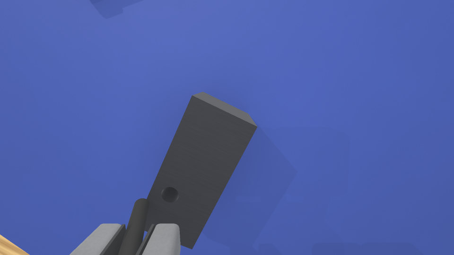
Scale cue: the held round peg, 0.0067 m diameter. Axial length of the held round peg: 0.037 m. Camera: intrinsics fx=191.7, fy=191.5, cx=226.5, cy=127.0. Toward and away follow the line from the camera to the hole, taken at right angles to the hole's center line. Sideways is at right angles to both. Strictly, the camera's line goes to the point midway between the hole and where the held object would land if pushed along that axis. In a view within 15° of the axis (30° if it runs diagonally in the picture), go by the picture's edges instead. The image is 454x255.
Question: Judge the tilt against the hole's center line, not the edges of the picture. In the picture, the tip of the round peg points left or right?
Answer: left
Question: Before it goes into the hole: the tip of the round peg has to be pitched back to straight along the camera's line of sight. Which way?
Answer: Toward the lens
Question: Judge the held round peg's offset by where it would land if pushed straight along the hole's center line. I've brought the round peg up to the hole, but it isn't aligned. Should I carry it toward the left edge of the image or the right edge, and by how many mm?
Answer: The right edge, 9 mm
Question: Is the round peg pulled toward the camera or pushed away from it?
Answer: pushed
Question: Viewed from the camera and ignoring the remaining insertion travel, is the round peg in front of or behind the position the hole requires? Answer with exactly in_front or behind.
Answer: behind
